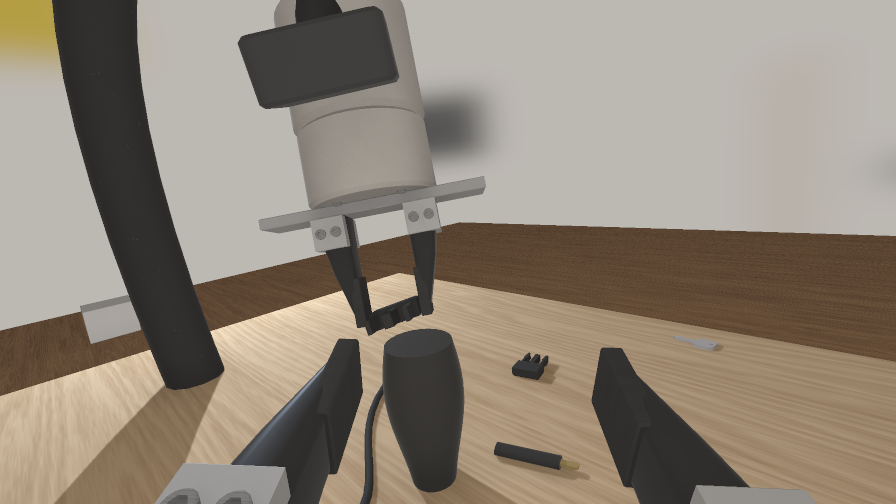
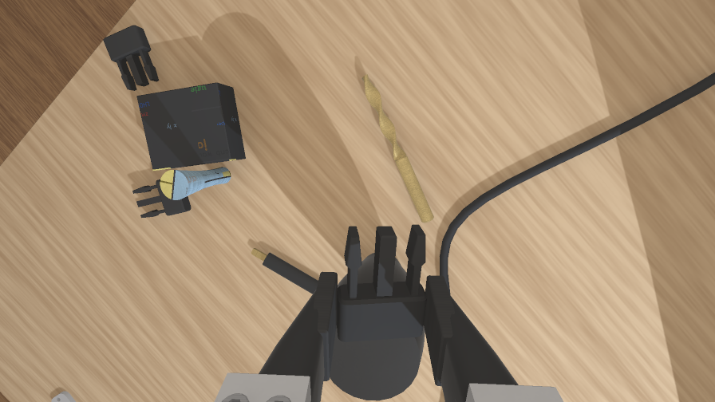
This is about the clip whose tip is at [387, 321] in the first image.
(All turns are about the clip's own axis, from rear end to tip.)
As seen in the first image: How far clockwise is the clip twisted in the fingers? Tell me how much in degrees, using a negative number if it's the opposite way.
-9
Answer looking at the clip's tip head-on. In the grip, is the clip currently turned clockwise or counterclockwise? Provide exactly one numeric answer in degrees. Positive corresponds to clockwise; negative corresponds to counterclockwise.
-9
